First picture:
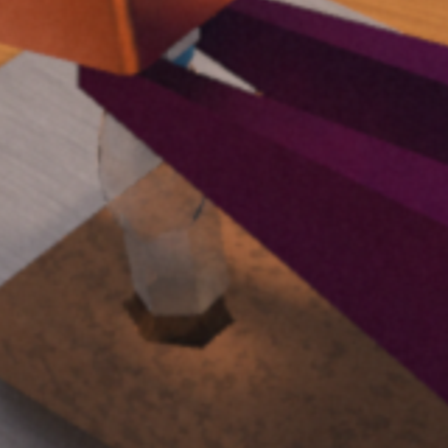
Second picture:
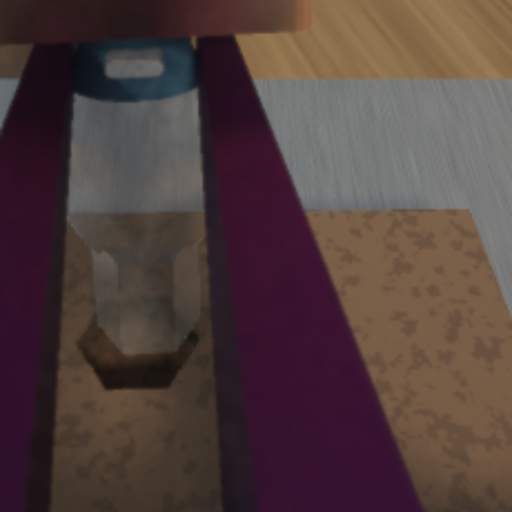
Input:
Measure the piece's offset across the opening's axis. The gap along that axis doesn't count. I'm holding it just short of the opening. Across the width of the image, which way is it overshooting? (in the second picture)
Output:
To the right.
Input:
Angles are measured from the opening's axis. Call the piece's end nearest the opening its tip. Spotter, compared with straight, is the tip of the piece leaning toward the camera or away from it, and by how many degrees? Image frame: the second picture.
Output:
Toward the camera, 13°
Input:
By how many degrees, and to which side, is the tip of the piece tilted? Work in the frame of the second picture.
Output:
4° to the right
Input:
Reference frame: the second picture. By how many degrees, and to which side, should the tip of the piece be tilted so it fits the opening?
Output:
4° to the left
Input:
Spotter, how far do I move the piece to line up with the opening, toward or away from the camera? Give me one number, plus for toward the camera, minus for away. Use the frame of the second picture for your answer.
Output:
+1.0 mm
